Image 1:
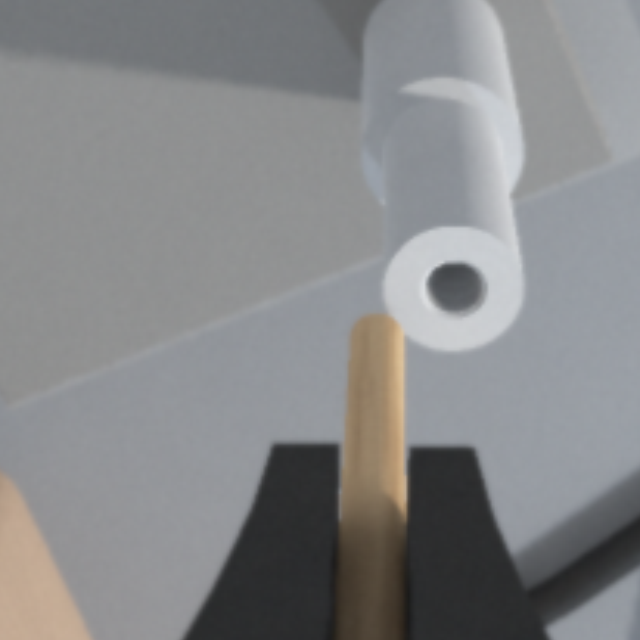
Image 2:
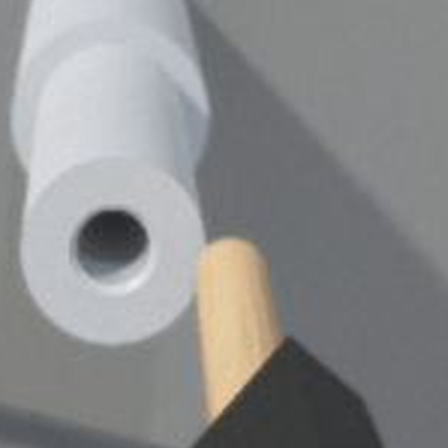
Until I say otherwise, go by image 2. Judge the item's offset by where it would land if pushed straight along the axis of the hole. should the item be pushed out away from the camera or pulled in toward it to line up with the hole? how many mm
pulled in toward the camera, 1.9 mm
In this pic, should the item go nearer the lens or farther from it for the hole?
Nearer
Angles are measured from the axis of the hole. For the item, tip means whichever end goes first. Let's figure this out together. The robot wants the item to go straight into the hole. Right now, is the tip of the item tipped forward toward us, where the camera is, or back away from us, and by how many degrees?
Forward toward us, 2 degrees.
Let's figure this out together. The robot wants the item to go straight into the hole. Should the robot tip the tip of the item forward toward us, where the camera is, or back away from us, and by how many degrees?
Back away from us, 2 degrees.
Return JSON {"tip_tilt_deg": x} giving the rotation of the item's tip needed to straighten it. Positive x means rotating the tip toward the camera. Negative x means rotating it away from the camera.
{"tip_tilt_deg": -2}
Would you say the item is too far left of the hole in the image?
No
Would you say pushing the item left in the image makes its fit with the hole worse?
No
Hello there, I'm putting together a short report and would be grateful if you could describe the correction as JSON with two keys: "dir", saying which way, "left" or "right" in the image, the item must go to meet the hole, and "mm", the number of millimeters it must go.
{"dir": "left", "mm": 6.9}
